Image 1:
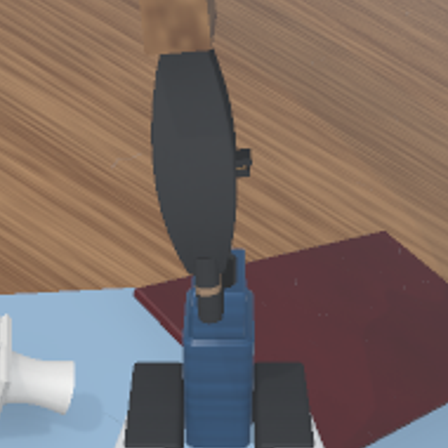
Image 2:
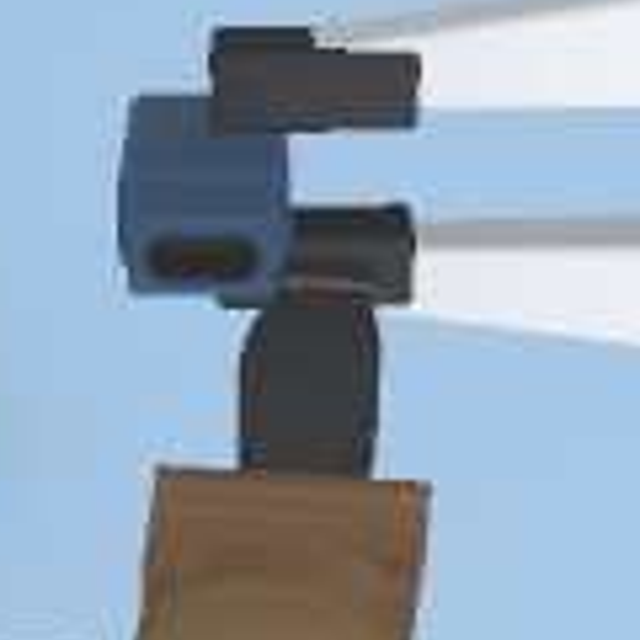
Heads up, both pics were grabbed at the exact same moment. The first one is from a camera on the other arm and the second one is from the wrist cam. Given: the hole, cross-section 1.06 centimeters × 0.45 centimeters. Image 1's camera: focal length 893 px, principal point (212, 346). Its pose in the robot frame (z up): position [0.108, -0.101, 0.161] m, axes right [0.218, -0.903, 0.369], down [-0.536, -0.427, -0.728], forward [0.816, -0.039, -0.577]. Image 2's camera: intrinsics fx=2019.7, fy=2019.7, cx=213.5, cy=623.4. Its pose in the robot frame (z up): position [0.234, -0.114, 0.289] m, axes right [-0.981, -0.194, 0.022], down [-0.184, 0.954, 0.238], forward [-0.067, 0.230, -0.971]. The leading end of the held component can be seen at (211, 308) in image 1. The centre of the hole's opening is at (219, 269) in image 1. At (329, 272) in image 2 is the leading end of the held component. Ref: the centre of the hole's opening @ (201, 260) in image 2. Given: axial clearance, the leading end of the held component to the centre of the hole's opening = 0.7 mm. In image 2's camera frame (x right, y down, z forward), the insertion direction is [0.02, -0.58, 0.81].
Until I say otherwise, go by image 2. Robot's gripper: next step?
Tilt the held component's tail end 6 degrees to the right and 5 degrees toward the viewer, pivoting on its tip. Move the held component 12 mm to the left and 1 mm toward the viewer. Then slide it straight in.
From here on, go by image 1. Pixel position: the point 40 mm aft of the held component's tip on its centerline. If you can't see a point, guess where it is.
(182, 16)
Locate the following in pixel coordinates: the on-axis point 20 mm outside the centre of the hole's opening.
(220, 147)
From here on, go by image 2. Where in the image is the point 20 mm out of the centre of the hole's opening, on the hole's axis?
(195, 358)
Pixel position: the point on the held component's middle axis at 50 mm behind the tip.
(277, 604)
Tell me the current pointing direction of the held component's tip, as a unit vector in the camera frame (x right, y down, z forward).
[0.12, -0.65, 0.75]
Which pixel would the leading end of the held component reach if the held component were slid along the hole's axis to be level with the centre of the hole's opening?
(329, 268)
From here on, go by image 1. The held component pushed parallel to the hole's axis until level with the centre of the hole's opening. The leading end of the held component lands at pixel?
(211, 312)
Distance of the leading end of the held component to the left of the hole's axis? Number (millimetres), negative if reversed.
1
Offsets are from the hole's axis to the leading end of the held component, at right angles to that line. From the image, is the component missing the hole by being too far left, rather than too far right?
Yes
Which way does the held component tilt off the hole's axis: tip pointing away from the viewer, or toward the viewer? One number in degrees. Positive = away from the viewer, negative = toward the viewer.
-6
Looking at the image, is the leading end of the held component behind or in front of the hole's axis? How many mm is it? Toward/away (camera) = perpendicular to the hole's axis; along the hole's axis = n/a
In front, 12 mm
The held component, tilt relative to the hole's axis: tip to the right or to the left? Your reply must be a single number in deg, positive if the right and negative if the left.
5
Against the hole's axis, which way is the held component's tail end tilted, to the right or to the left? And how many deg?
Left, 5 degrees
